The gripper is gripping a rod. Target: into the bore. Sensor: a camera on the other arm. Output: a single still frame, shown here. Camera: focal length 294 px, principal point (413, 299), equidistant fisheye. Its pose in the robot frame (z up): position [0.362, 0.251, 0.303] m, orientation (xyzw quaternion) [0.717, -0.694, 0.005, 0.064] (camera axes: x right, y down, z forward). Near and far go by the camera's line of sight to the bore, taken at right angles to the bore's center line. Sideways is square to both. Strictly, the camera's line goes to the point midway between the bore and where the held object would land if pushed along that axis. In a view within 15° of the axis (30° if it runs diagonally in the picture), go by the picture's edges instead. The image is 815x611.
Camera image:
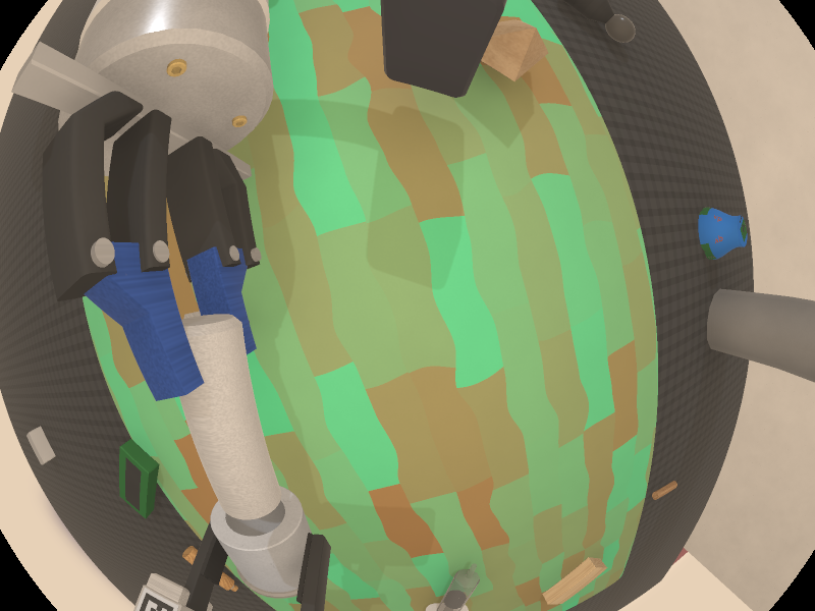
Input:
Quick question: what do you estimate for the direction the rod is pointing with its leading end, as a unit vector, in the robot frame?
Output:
[-1.00, -0.07, -0.04]

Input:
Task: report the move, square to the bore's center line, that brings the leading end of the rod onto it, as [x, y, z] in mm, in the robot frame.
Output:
[-0.1, 1.0, 0.2]

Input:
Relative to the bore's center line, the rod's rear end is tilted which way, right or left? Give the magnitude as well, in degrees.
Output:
0°

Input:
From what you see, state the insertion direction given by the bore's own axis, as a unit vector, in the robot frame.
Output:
[-1.00, -0.07, -0.04]

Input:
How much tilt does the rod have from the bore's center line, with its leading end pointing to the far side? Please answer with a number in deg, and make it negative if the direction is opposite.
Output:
0

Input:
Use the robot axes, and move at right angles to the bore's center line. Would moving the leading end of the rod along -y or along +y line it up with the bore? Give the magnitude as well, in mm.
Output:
+y, 1.0 mm
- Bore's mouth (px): (254, 512)
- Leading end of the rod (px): (252, 501)
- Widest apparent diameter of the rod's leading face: 49 px
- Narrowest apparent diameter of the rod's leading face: 34 px
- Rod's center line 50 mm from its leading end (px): (207, 351)
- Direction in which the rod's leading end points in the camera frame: [0.03, 0.99, 0.12]
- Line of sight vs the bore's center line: 47°
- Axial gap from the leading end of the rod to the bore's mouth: 5.6 mm
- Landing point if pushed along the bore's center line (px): (257, 512)
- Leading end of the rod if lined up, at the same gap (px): (249, 501)
